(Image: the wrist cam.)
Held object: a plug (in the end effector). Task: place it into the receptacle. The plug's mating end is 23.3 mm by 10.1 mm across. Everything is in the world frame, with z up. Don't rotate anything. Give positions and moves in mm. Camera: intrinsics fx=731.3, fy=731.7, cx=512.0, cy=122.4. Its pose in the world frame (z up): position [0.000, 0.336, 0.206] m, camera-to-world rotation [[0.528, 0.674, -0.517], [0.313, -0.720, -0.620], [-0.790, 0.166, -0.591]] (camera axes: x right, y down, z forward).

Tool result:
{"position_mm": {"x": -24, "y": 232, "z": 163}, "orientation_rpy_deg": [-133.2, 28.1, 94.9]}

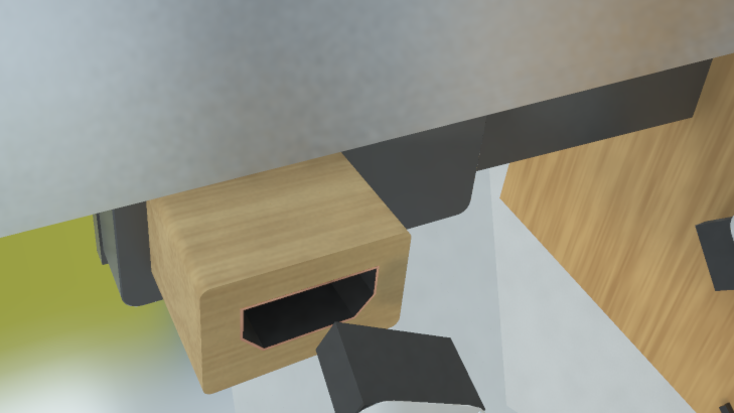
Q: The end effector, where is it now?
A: {"x": -24, "y": 232, "z": 163}
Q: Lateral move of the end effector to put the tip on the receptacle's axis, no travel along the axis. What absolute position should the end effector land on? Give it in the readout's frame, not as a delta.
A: {"x": -24, "y": 232, "z": 169}
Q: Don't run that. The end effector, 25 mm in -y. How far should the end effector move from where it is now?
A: {"x": 0, "y": -25, "z": 0}
